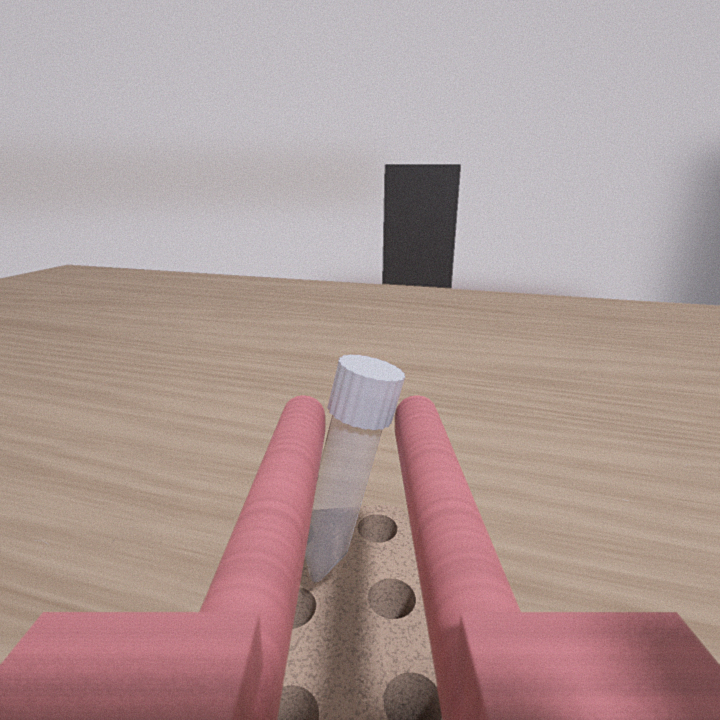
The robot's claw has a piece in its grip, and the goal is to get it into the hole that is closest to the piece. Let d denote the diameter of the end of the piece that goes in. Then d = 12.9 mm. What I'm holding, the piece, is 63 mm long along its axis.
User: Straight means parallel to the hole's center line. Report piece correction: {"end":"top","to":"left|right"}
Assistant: {"end":"top","to":"left"}
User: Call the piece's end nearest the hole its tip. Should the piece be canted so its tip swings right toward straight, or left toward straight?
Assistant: Right
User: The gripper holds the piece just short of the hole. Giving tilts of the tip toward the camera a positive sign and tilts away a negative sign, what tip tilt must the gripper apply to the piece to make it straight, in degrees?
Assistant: -2°
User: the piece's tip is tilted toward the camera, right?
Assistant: yes
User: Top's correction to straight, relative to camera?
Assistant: 2° toward the camera.
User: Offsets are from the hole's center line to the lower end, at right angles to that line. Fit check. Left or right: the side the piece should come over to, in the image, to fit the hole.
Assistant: Left
